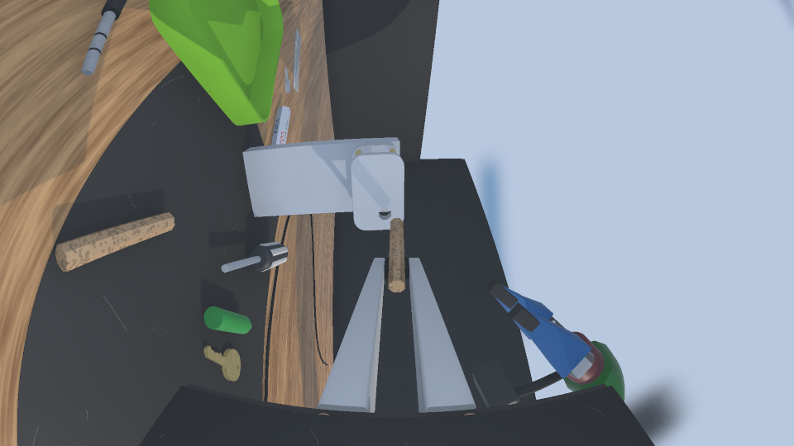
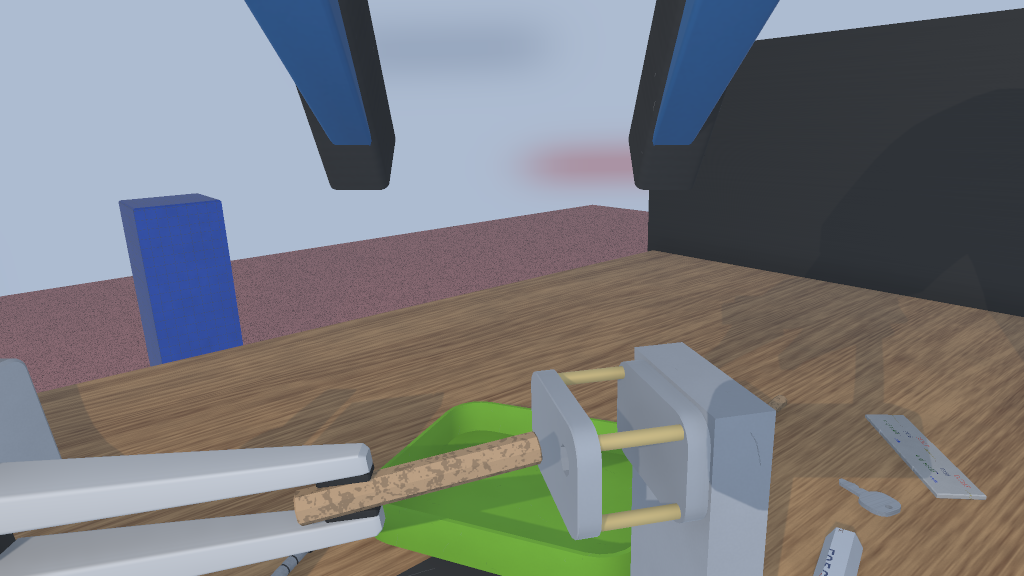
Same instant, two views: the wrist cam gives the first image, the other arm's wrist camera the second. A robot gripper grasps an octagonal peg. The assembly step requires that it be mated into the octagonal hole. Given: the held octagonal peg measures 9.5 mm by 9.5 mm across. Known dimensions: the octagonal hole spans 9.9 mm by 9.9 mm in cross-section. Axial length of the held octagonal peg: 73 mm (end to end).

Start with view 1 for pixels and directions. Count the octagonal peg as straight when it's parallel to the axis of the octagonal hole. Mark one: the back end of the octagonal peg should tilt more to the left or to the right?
right
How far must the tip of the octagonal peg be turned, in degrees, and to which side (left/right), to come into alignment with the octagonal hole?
6.3 degrees, left
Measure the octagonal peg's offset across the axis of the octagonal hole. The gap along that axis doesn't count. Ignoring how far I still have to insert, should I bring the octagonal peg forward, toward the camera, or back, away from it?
I should bring it forward.
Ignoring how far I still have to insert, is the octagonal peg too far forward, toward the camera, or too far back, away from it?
It's too far back.
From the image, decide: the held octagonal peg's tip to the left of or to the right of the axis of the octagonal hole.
right
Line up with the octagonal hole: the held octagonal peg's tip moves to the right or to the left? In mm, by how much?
left, 7.5 mm
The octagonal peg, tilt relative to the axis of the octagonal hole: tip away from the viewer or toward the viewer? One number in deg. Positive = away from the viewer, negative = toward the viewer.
-1.4
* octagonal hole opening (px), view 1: (384, 213)
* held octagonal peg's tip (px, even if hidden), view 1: (396, 223)
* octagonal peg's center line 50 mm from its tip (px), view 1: (396, 262)
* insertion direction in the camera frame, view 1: [-0.10, -0.44, 0.89]
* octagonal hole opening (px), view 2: (564, 460)
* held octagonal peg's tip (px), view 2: (538, 447)
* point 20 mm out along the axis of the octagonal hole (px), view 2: (504, 468)
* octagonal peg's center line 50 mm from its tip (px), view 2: (377, 488)
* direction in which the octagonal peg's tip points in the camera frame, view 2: [0.96, -0.20, 0.20]
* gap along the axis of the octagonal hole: 9.7 mm
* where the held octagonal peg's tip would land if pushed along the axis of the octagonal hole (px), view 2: (567, 443)
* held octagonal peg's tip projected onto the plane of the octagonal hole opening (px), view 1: (395, 217)
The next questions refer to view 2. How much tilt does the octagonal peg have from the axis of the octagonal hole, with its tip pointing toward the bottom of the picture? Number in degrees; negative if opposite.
-6.4
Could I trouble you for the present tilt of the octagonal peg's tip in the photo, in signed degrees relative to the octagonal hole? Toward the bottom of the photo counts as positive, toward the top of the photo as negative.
-6.4°
